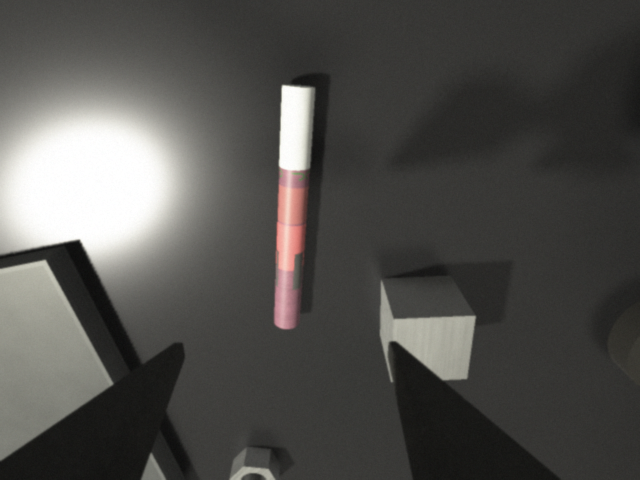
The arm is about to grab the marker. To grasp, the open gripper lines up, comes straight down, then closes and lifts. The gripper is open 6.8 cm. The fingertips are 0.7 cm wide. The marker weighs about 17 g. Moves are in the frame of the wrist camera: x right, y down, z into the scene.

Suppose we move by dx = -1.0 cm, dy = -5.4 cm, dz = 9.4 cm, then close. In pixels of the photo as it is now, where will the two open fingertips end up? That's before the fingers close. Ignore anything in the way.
(223, 209) and (342, 209)

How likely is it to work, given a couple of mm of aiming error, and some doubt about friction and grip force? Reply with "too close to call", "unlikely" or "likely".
likely
